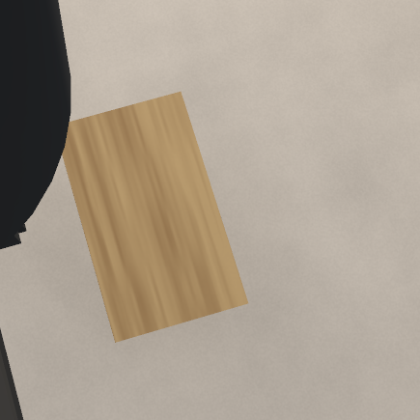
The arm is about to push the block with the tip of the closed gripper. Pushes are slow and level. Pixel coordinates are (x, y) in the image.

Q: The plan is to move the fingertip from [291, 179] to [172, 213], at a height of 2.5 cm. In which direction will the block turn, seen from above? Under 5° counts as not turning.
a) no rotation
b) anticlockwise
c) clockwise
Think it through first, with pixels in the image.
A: In the image, it goes mostly left.
The center of mass is at [145, 224].
The push's line passes through the center of mass.
Pushing left, through the center of mass, slides it with almost no turn.
Answer: a
